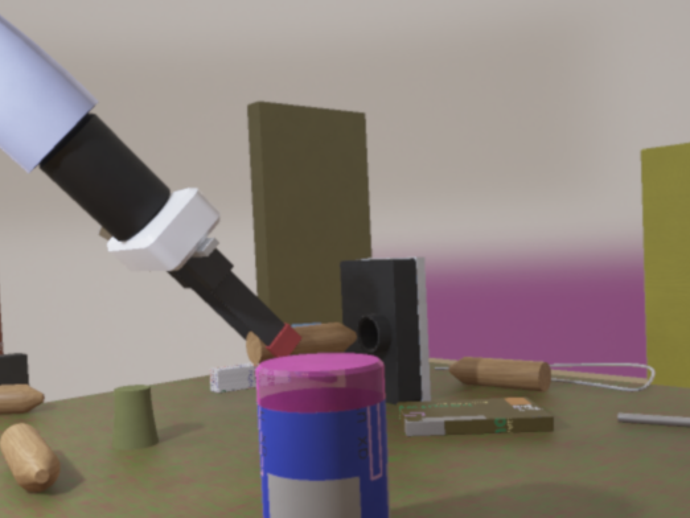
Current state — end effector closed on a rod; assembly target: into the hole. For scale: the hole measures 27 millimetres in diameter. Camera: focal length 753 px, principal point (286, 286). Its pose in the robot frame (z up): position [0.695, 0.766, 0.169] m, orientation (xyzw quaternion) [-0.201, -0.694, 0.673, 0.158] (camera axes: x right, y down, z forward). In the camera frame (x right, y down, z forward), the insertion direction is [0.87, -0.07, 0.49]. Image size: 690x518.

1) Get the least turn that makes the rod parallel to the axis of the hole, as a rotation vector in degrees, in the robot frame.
[0, 0, 0]
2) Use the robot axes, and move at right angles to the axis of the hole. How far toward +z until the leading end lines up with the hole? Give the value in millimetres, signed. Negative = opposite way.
0.1
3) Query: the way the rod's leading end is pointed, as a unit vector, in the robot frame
[-1.00, 0.00, 0.00]
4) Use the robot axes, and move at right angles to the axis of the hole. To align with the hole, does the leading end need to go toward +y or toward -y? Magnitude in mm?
0.2 mm -y
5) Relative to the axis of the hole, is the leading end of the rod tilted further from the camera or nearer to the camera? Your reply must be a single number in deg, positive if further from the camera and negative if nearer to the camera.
0
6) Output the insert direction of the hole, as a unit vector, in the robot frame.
[-1.00, 0.00, 0.00]
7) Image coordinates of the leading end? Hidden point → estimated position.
(354, 336)
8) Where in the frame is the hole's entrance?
(367, 334)
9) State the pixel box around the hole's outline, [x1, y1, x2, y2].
[358, 318, 376, 350]
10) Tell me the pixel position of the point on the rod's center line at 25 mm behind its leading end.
(329, 339)
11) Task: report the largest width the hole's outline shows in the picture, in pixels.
31
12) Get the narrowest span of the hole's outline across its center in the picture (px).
18
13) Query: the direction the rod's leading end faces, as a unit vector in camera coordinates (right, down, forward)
[0.87, -0.06, 0.49]
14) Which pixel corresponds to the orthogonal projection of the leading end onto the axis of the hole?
(353, 336)
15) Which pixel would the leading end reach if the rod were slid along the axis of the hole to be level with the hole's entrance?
(367, 334)
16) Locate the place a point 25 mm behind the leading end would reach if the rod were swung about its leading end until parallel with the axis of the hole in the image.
(329, 339)
